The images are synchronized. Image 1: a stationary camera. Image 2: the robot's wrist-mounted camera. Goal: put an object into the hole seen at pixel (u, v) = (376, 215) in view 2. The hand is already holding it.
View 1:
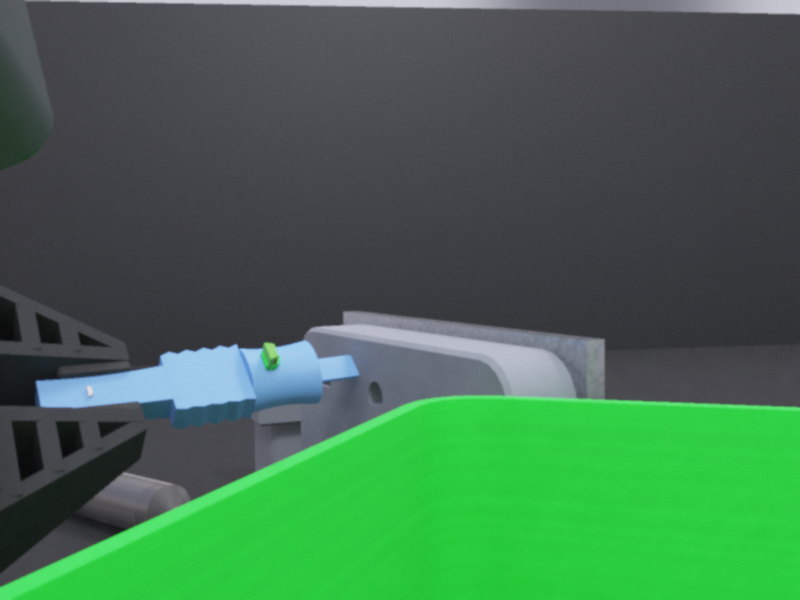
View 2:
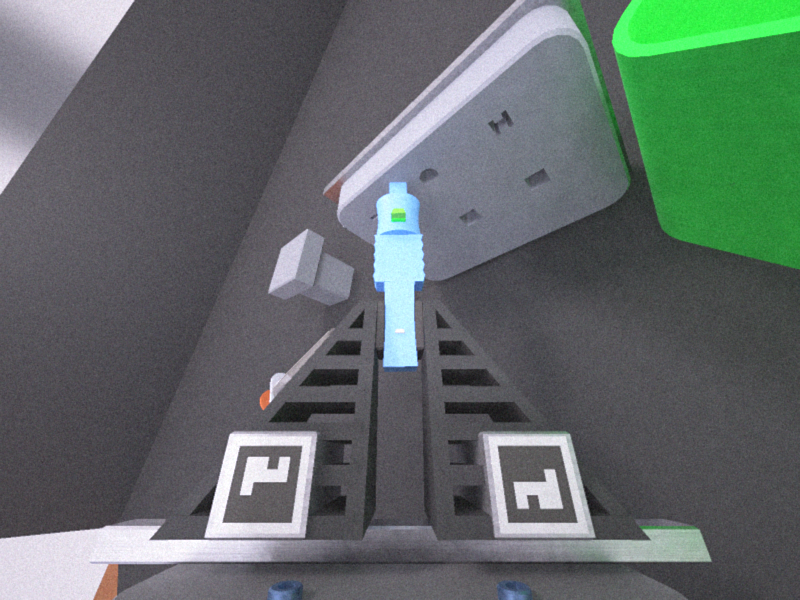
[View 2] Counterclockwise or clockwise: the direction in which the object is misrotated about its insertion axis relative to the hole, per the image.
clockwise
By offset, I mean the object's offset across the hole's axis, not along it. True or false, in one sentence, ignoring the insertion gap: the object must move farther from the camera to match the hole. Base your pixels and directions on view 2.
True, it must move farther from the camera.
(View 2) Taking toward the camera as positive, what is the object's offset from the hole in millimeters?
17 mm
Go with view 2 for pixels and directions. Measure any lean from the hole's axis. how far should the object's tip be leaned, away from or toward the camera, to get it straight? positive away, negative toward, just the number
+2.7°
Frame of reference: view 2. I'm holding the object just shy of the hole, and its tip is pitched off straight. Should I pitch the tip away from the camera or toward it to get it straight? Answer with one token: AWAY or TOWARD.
AWAY
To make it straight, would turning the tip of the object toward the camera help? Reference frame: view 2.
No
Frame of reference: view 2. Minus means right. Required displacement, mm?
8 mm
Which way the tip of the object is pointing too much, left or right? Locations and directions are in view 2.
It points too much to the left.
